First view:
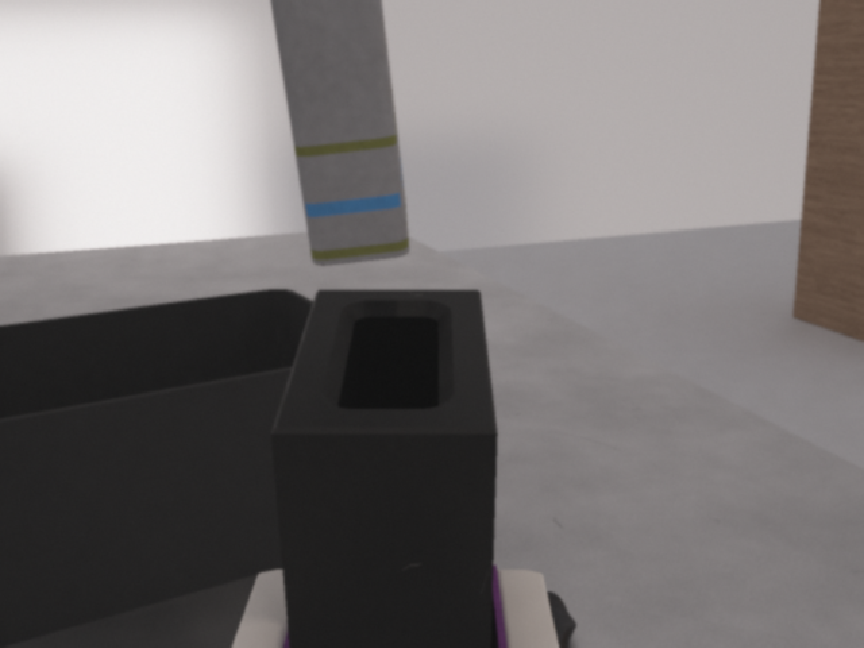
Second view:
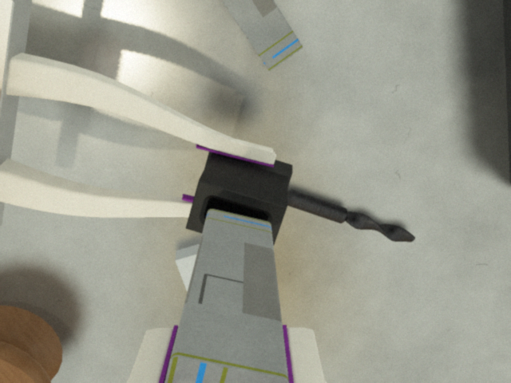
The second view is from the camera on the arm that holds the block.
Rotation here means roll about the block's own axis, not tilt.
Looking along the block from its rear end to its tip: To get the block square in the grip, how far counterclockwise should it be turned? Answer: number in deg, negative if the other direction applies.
14
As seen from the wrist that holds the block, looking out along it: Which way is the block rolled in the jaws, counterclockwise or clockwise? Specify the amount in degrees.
Clockwise, 14 degrees
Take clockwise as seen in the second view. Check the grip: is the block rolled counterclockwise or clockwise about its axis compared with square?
Clockwise
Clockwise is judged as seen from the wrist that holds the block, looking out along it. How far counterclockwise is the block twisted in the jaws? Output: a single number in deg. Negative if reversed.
-14
